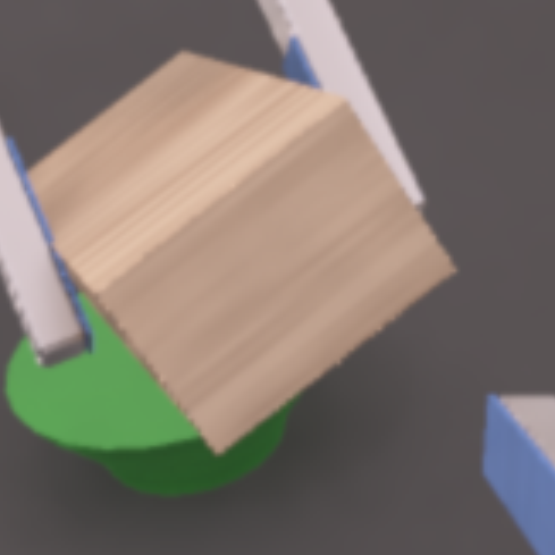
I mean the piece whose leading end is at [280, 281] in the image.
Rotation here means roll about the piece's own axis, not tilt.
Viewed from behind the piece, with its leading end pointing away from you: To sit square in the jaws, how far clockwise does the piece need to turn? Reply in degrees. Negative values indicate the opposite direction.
-18
